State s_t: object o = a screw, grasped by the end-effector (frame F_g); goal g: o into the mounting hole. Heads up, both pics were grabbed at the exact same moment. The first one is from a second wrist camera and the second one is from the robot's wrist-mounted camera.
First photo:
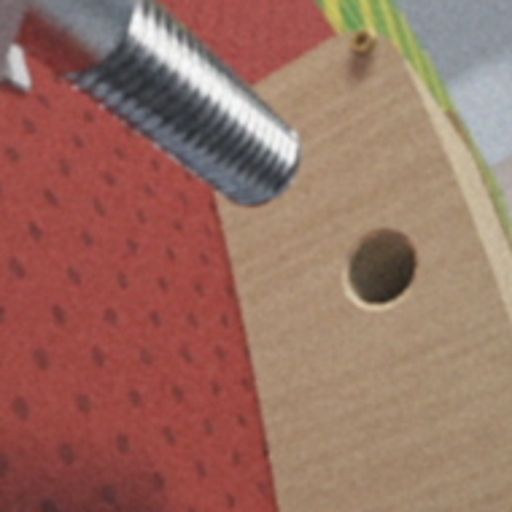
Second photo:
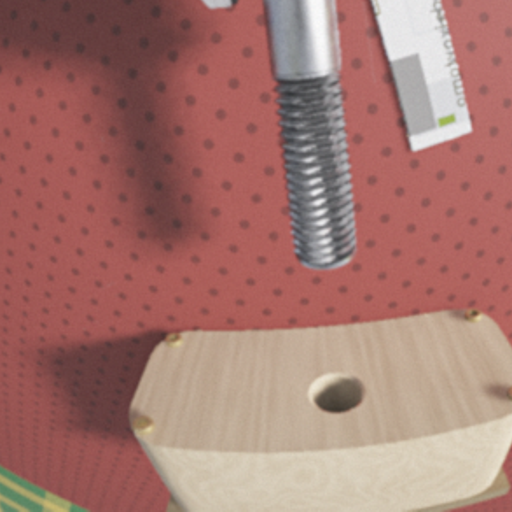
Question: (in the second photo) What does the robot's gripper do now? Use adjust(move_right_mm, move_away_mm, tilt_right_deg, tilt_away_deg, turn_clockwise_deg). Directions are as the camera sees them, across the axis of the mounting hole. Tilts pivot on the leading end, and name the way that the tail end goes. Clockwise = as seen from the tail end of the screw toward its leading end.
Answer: adjust(0.6, 0.6, 2, 2, 0)
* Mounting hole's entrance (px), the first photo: (379,268)
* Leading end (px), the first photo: (259,164)
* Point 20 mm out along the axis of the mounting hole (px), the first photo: (329,224)
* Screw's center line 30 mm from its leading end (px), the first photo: (114,43)
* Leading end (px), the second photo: (325,253)
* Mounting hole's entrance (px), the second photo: (337,392)
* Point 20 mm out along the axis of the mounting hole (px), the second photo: (333,335)
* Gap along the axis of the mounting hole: 4.18 cm
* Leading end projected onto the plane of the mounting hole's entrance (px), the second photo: (334,394)
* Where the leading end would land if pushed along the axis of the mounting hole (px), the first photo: (383,270)
